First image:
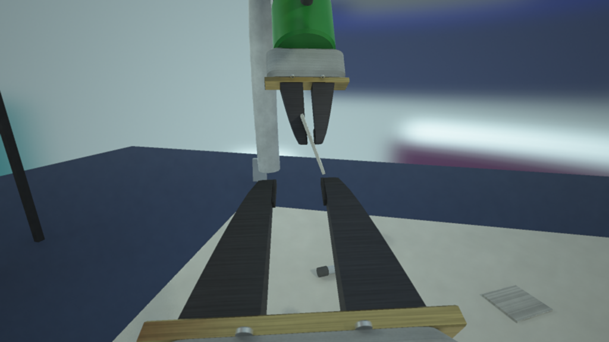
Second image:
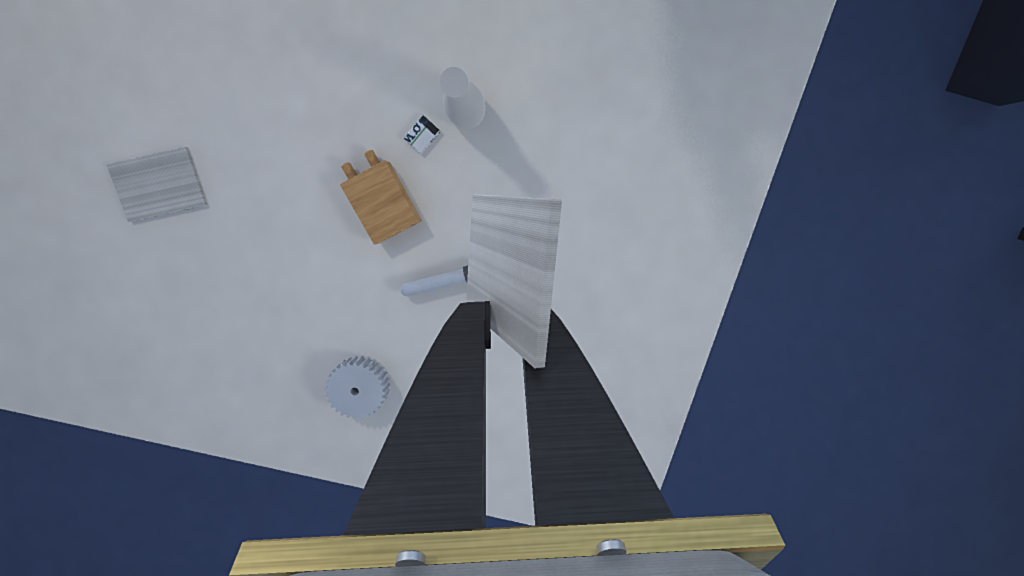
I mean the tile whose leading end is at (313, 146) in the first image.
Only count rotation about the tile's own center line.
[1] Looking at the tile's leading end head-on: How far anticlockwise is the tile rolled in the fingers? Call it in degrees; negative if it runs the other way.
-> +21
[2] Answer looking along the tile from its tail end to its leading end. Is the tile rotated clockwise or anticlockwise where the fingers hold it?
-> clockwise
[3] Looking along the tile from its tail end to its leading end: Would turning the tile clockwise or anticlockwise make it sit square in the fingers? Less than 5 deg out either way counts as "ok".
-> anticlockwise
